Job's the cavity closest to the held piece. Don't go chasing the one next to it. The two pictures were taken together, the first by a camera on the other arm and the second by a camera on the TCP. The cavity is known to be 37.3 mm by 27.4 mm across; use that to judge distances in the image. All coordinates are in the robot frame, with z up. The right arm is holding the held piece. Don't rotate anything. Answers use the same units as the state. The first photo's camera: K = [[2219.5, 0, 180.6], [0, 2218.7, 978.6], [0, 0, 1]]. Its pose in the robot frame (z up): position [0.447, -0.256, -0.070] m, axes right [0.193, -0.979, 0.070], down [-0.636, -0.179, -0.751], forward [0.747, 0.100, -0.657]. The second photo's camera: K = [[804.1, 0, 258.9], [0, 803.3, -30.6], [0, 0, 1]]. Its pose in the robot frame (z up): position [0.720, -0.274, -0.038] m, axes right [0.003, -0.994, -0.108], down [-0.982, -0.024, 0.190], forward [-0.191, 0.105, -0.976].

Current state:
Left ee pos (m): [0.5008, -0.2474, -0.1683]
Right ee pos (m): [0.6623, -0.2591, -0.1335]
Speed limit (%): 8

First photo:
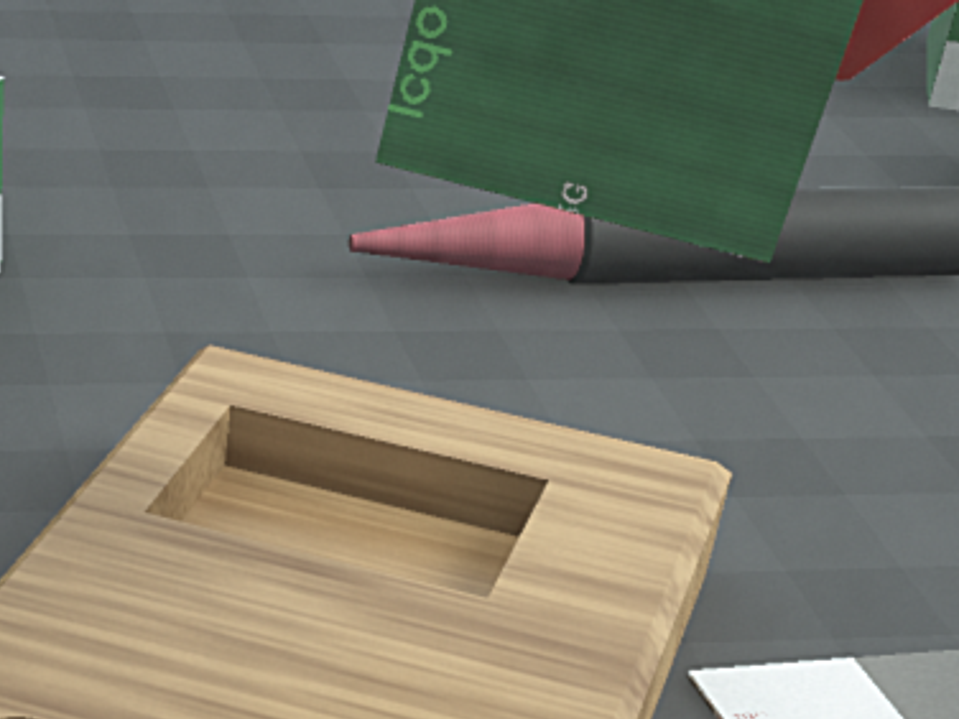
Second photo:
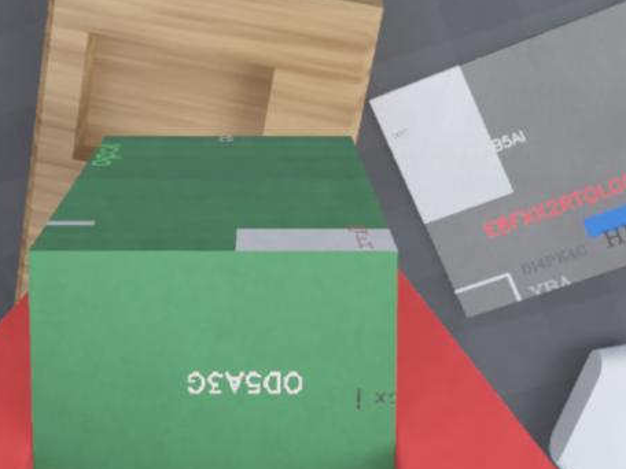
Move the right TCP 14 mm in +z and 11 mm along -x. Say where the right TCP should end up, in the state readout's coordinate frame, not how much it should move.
[0.6513, -0.2591, -0.1195]
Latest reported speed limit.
8%
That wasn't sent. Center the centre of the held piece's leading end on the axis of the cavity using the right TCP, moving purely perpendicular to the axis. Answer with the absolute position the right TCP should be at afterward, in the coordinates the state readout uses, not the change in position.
[0.6640, -0.2420, -0.1335]
